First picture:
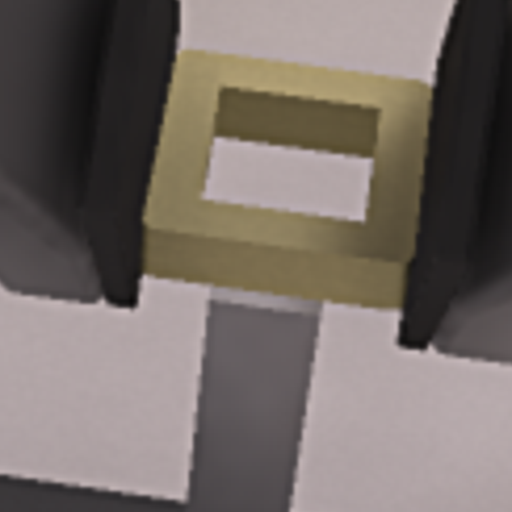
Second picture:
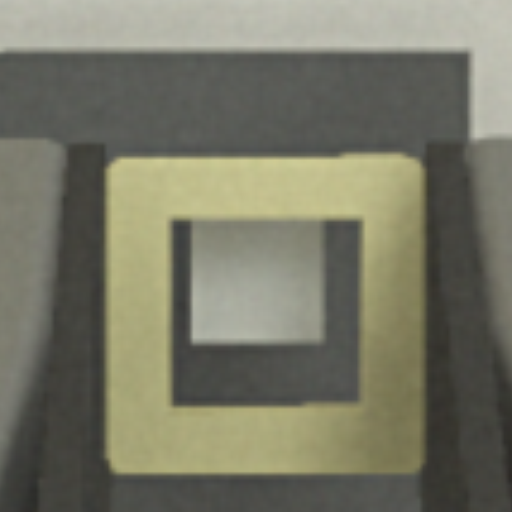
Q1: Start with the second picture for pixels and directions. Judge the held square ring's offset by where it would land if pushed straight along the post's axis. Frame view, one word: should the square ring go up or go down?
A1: up
